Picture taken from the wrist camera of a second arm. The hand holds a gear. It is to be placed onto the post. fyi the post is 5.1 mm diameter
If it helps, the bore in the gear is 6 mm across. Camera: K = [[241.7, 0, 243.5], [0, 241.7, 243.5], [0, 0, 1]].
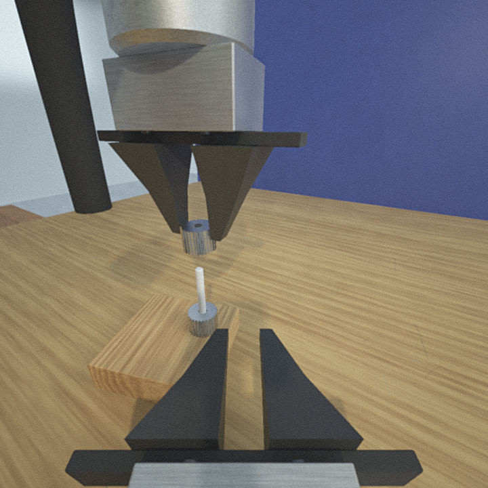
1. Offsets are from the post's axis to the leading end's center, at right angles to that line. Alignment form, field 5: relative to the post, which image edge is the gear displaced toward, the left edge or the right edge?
Right edge
